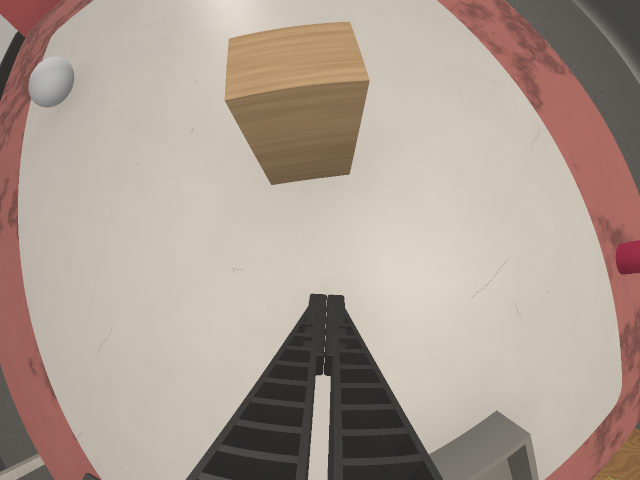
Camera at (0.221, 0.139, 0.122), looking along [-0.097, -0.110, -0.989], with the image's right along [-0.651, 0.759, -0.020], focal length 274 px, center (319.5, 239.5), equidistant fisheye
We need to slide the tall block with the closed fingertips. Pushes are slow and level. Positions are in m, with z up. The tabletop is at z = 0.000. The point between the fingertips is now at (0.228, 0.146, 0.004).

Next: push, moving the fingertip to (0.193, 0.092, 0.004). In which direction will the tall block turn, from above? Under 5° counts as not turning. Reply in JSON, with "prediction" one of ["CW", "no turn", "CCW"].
{"prediction": "CW"}
